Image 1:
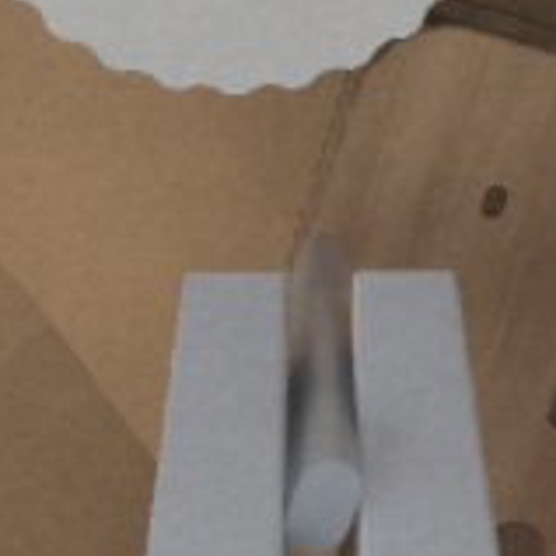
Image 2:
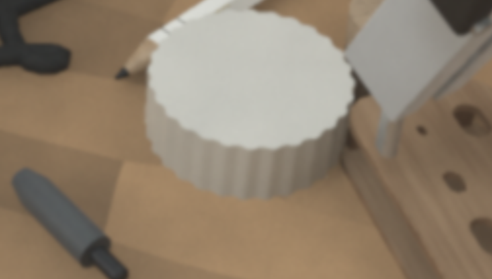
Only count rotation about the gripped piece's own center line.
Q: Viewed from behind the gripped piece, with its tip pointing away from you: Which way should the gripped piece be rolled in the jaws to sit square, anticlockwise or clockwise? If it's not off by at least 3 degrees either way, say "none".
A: Anticlockwise

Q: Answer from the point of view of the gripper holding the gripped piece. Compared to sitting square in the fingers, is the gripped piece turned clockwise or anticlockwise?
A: Clockwise
